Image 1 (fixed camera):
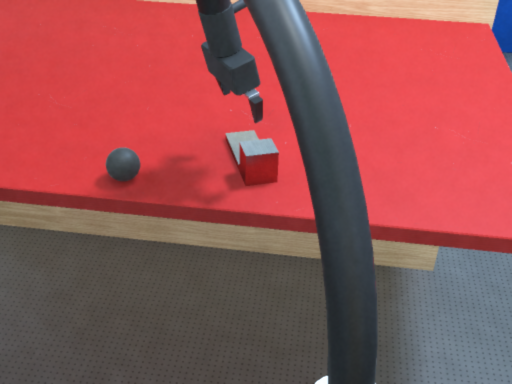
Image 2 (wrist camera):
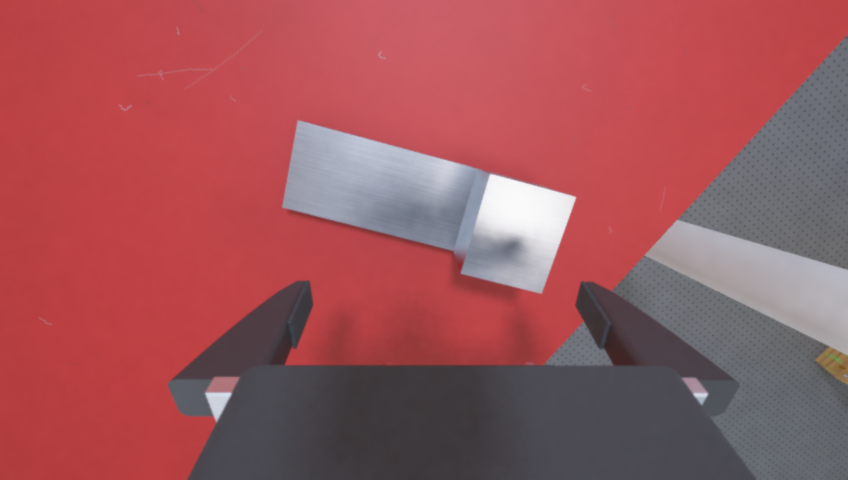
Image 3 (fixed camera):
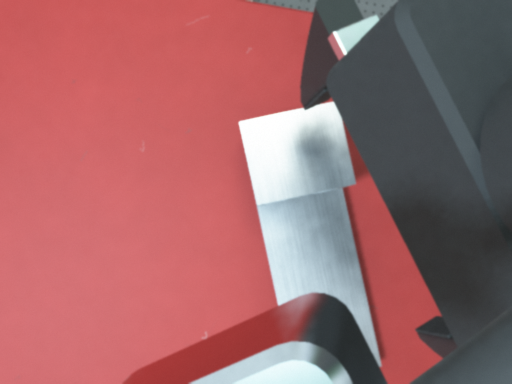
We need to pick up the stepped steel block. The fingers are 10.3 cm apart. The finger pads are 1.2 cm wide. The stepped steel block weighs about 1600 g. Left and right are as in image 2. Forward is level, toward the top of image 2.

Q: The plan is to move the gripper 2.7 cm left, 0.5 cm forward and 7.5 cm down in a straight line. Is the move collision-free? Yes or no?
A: No
